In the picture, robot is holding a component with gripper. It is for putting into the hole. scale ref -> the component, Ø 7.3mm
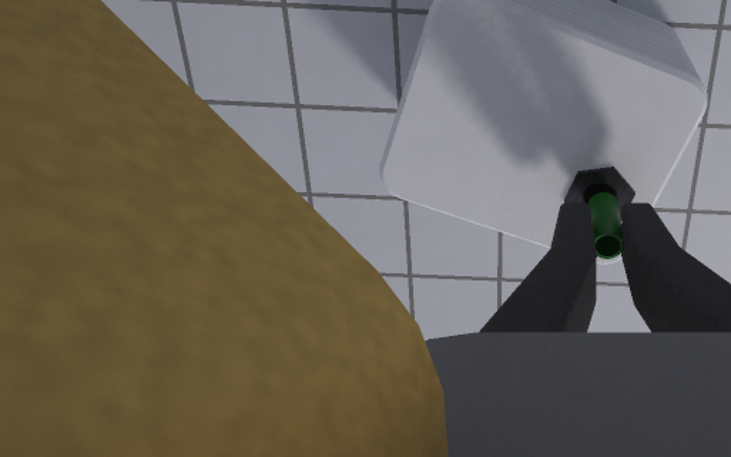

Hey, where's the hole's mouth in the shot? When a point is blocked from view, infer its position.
(599, 198)
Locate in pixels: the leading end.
(603, 205)
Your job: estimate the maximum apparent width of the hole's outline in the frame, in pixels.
32 px
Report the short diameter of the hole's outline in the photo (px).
27 px
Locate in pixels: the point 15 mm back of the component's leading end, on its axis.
(606, 239)
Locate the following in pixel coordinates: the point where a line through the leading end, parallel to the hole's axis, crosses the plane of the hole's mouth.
(602, 197)
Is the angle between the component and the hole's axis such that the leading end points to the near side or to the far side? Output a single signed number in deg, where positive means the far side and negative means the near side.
0
